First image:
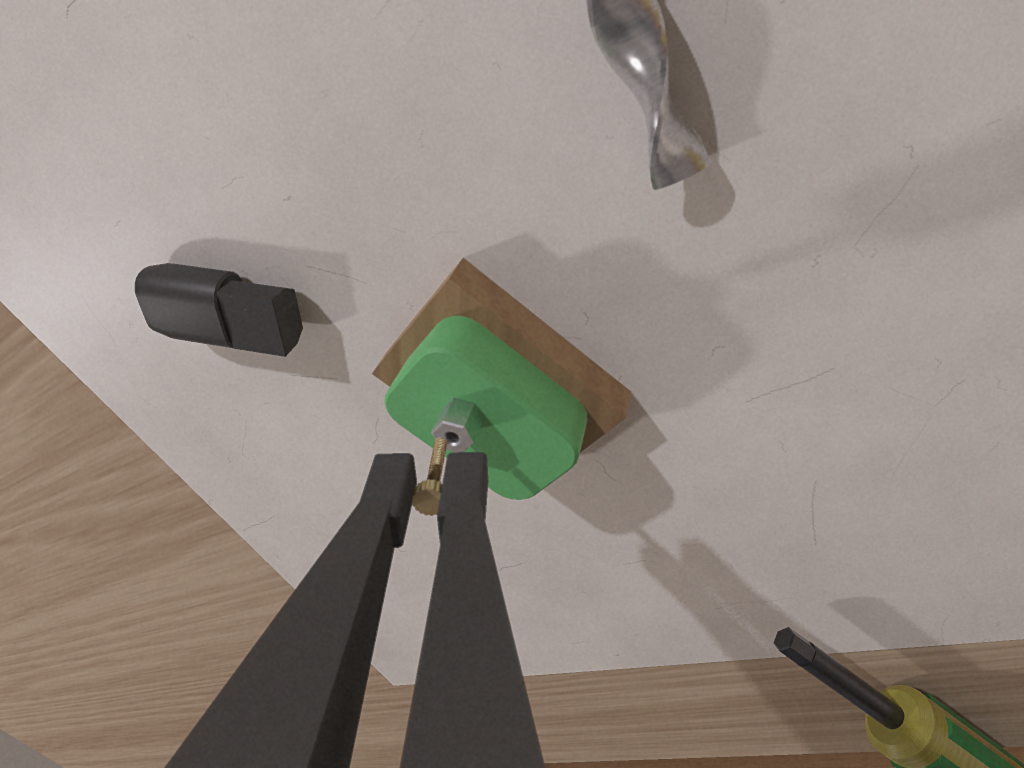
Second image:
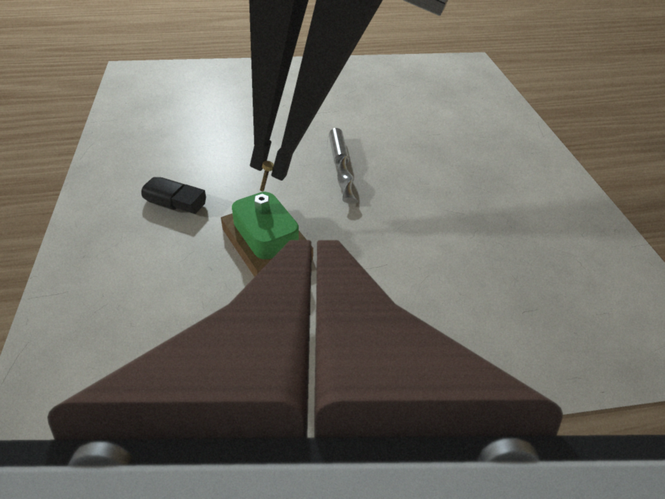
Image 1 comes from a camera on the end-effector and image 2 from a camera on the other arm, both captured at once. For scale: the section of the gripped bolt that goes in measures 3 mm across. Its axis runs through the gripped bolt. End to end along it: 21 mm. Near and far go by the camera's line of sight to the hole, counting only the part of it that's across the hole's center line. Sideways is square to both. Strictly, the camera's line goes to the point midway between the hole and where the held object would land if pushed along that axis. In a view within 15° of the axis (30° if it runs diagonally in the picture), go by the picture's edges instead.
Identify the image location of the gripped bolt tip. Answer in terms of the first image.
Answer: (440, 442)

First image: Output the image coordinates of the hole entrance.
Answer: (451, 438)

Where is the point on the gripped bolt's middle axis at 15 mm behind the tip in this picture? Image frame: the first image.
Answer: (433, 483)

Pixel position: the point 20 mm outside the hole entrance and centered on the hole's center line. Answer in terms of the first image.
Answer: (423, 499)

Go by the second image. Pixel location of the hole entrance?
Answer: (261, 198)

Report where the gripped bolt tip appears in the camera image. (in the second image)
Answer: (261, 190)

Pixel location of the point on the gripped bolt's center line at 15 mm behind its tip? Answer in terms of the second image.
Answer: (266, 171)

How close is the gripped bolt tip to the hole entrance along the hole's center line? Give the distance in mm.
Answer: 4.6 mm

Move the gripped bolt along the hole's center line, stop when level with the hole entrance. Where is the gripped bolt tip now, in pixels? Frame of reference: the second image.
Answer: (262, 195)

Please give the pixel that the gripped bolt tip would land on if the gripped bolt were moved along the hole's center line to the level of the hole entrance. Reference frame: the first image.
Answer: (447, 429)

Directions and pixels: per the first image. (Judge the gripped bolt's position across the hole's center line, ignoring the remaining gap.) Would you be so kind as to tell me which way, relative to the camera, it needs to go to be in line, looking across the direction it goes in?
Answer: Away from the camera

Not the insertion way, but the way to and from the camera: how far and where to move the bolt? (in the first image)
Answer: 2.2 mm farther from the camera

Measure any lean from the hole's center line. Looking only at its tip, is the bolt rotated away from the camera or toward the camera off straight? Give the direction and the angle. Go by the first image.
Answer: Away from the camera, 12°

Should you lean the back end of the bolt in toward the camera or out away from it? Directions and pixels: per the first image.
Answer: away

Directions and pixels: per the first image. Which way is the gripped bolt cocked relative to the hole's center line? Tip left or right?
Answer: Left

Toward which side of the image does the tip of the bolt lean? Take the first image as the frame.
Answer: Left

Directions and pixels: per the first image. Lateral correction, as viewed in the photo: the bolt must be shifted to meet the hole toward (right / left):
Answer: Right

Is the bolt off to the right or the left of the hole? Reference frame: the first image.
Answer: It's off to the left.
